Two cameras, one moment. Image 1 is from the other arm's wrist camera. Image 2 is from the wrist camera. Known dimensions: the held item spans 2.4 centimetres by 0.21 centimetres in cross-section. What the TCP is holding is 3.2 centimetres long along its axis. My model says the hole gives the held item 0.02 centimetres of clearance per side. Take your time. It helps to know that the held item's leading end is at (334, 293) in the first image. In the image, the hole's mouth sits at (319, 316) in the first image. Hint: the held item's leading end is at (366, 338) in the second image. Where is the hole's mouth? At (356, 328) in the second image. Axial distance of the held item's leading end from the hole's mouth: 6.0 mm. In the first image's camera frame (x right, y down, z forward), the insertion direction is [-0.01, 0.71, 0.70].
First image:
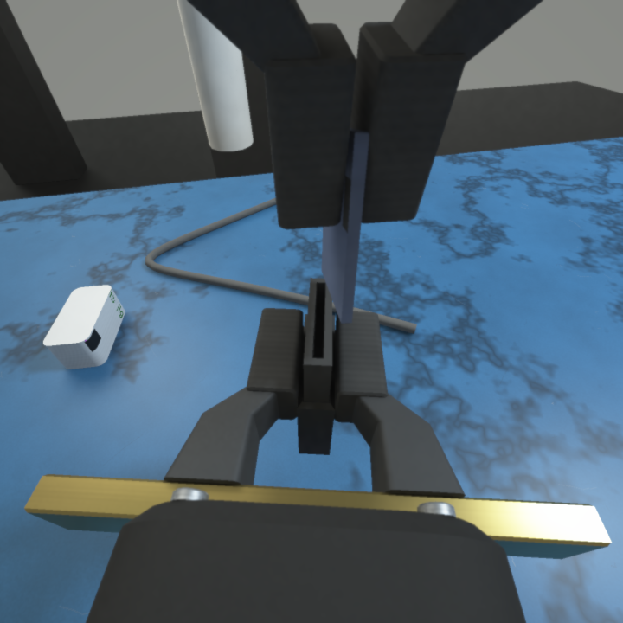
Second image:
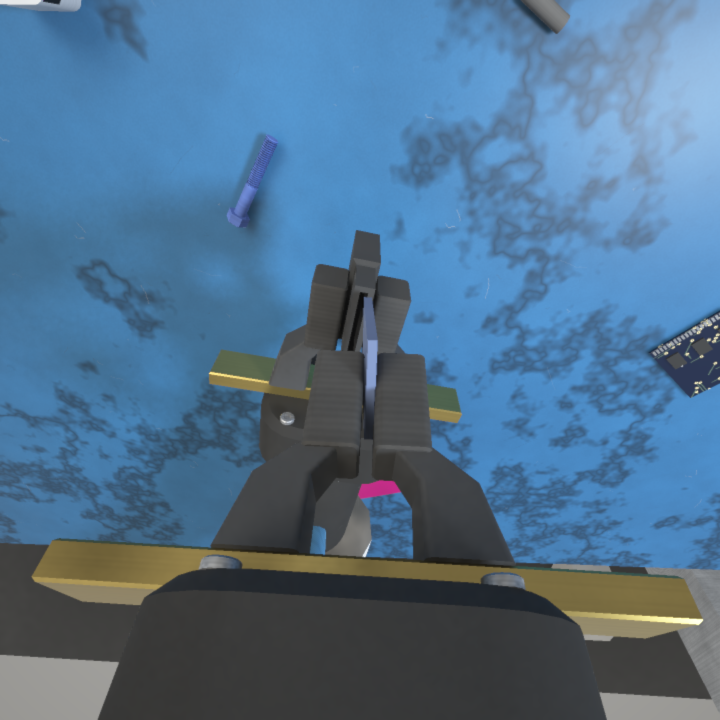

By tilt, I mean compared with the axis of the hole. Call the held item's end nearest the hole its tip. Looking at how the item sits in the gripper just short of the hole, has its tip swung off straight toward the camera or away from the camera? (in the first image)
Its tip has swung 13° toward the camera.
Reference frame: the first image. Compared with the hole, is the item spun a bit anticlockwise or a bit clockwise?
anticlockwise
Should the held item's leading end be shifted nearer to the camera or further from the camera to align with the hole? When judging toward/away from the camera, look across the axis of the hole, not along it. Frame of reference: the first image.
Nearer
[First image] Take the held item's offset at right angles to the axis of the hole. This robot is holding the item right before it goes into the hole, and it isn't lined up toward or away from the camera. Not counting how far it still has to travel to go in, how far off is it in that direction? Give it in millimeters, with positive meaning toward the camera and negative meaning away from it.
-1.3 mm
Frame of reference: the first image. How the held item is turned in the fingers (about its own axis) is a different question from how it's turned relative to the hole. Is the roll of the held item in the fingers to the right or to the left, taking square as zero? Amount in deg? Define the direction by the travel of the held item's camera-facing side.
1 degree right
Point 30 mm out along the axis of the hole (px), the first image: (325, 189)
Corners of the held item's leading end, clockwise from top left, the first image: (321, 271), (329, 271), (351, 323), (341, 324)
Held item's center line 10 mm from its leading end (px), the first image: (337, 250)
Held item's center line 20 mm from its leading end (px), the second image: (368, 368)
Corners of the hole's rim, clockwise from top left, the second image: (359, 291), (368, 293), (352, 360), (345, 359)
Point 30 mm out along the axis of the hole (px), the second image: (351, 397)
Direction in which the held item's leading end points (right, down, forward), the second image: [-0.01, -0.41, 0.91]
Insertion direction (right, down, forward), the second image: [0.03, -0.61, 0.79]
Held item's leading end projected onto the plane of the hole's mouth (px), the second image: (366, 326)
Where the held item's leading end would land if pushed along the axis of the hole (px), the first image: (333, 313)
